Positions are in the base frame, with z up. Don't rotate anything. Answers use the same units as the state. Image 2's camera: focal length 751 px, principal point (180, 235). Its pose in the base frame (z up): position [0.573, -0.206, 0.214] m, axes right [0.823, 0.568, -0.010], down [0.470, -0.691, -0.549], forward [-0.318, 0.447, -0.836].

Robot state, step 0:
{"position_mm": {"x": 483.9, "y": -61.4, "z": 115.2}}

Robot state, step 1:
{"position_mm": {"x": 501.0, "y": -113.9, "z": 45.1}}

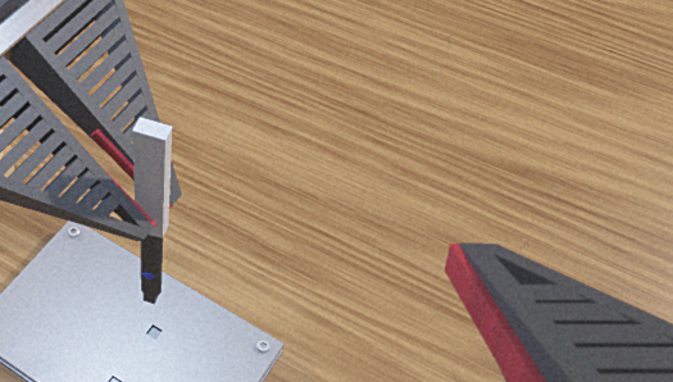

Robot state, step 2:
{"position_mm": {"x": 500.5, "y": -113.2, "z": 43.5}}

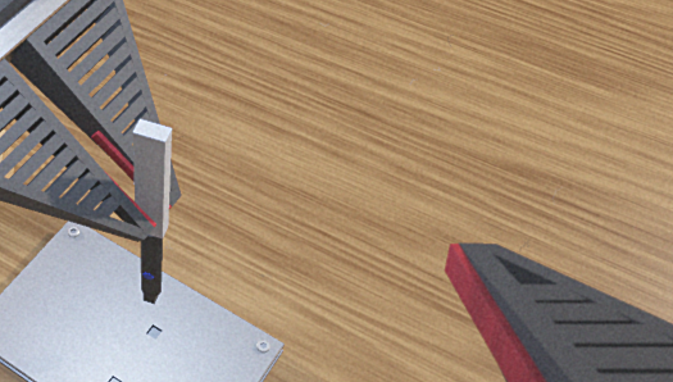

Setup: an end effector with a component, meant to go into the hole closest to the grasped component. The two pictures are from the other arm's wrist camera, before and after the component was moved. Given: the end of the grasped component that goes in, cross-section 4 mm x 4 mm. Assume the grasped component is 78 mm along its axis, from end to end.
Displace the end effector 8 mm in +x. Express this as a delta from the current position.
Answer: {"x": 8.0, "y": 0.0, "z": 0.0}
